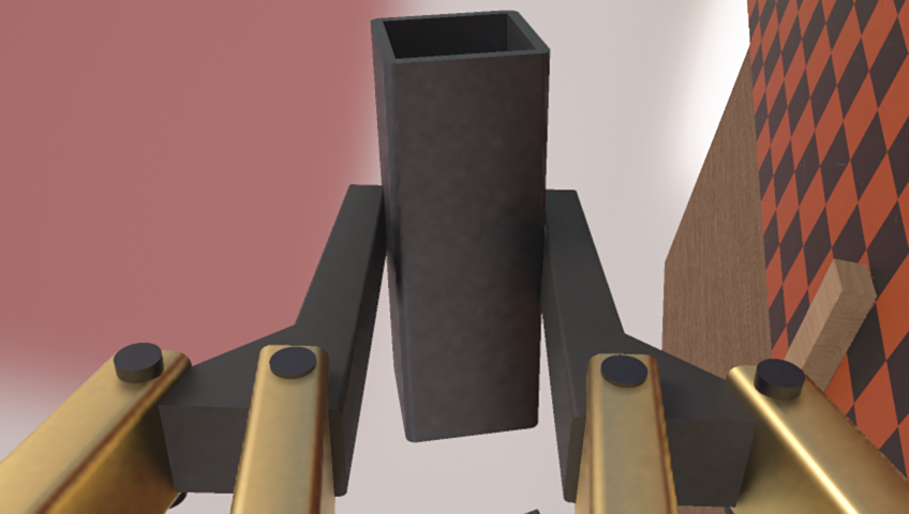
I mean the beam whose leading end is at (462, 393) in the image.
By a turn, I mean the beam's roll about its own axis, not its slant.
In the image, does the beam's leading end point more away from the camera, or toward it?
away

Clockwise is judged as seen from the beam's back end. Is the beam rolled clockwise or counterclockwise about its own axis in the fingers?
counterclockwise

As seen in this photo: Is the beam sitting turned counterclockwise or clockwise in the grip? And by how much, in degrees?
counterclockwise, 10 degrees
